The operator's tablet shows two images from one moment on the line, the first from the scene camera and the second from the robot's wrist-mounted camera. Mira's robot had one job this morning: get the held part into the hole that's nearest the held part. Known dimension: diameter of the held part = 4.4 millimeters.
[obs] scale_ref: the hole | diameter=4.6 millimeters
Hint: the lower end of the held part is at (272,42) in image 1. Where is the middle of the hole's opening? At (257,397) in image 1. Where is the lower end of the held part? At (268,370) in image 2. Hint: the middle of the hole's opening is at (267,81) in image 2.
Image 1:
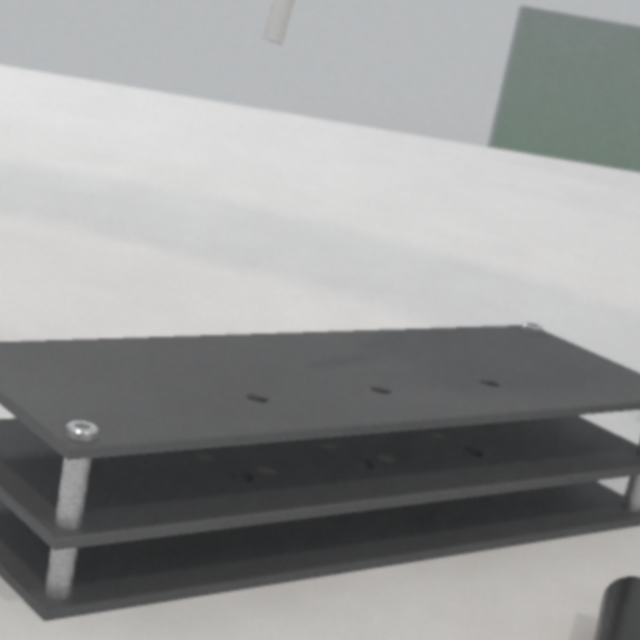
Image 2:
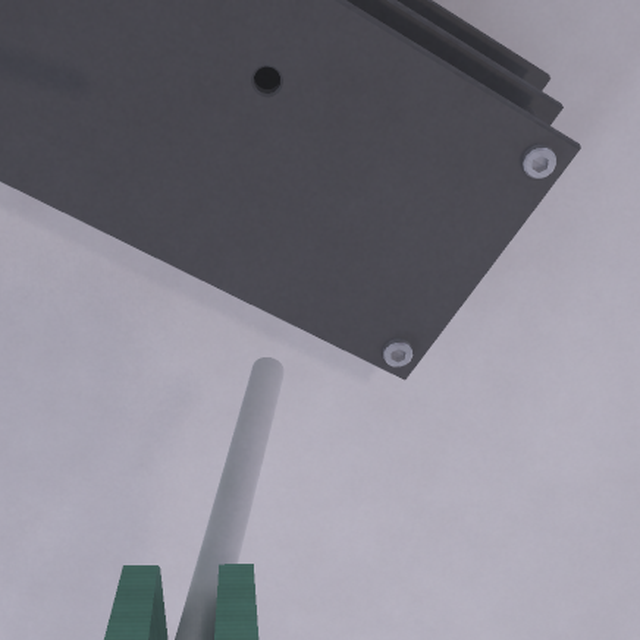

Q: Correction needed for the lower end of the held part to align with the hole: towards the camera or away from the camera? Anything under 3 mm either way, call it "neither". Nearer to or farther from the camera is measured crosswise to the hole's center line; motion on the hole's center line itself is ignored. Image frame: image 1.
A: towards

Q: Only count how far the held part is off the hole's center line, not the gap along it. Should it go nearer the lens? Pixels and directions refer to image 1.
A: Yes
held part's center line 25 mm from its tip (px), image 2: (239,480)

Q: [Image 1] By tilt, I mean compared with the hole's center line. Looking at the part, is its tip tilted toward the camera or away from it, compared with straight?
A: toward

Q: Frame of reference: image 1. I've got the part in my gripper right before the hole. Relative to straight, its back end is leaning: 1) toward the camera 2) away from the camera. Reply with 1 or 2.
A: 2
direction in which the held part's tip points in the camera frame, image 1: [-0.26, 0.94, 0.21]
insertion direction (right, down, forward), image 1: [-0.17, 0.93, 0.32]
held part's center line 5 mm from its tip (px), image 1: (279,16)
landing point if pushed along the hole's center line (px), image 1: (211,383)
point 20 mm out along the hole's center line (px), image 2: (266,129)
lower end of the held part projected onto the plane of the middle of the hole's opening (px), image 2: (269,142)
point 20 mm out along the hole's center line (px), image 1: (274,307)
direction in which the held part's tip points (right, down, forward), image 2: [0.11, -0.64, 0.76]

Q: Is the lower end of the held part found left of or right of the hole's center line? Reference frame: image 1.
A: left

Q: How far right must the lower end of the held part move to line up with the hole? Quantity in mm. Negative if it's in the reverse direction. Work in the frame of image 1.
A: +10

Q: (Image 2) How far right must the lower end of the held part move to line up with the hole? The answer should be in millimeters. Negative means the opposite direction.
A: -1

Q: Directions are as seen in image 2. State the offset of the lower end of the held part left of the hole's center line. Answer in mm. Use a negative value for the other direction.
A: -1
